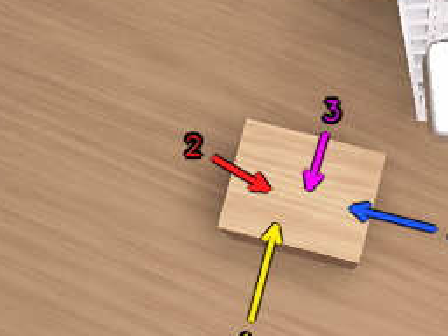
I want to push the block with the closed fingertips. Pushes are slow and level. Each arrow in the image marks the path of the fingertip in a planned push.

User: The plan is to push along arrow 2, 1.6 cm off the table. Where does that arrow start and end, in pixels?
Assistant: From (214, 158) to (267, 188)

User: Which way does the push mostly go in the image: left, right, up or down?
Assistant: right

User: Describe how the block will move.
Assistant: It slides along with almost no turn.
